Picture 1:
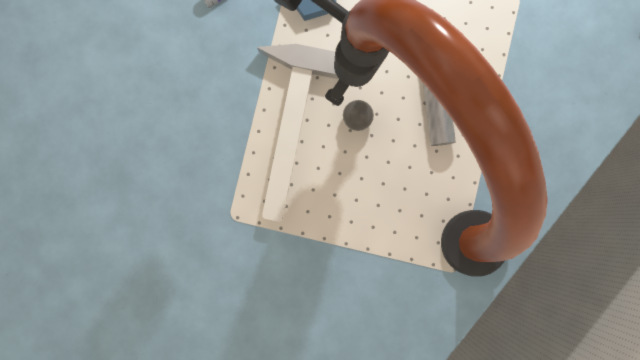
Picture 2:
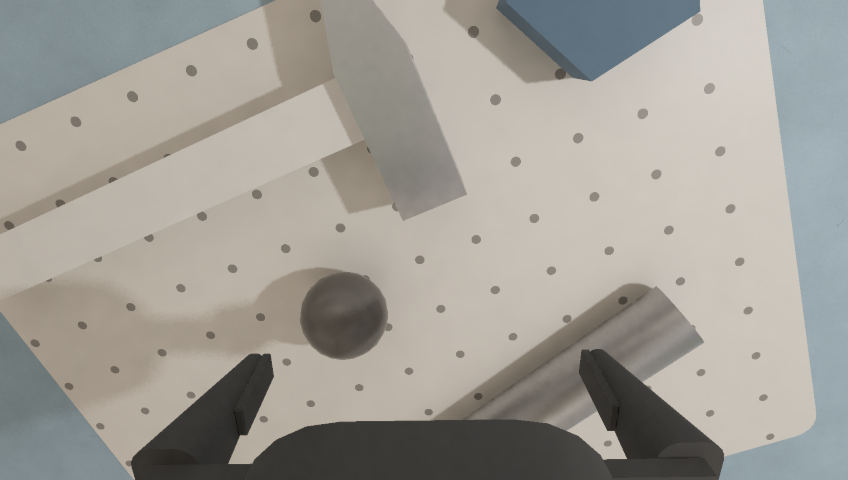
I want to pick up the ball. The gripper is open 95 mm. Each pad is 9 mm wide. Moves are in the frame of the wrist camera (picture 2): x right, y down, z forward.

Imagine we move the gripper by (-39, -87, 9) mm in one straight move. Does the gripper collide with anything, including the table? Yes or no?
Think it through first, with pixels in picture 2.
Path of the gripper's tip: (426, 362) to (305, 90)
Height above the table: 104 mm to 64 mm
Nothing is in the way.
Answer: No

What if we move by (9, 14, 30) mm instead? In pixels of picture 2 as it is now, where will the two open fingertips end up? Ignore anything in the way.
(322, 381) and (579, 378)

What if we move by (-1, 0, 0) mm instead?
(269, 364) and (575, 360)
